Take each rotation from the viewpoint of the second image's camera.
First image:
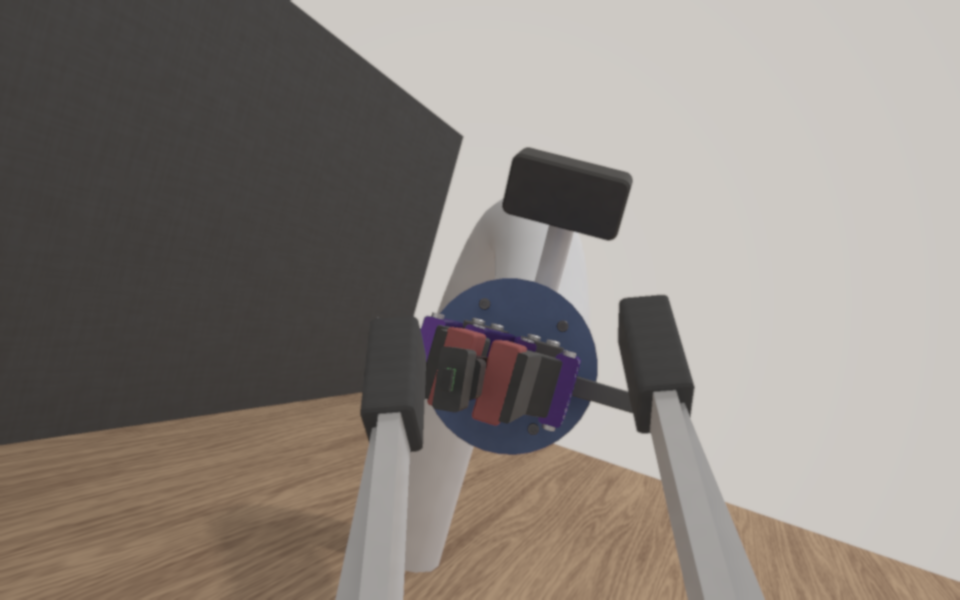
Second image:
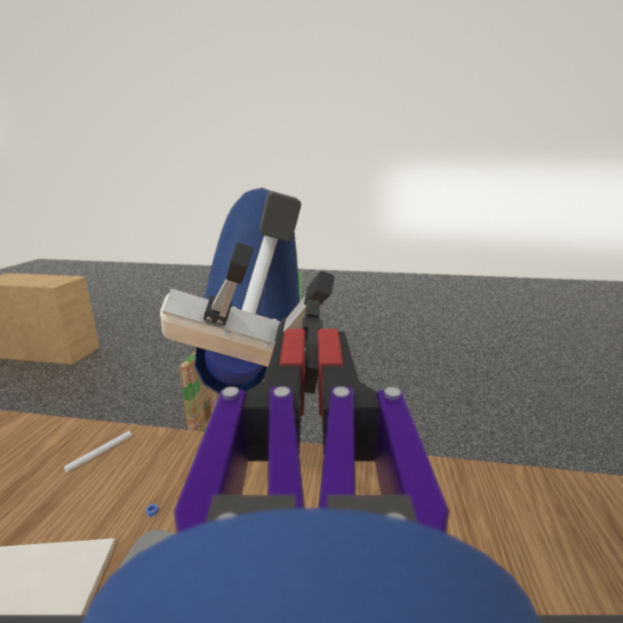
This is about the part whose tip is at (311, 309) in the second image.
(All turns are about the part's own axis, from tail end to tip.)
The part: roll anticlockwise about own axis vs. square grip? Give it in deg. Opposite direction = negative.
-7.2
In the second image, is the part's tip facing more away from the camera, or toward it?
Away
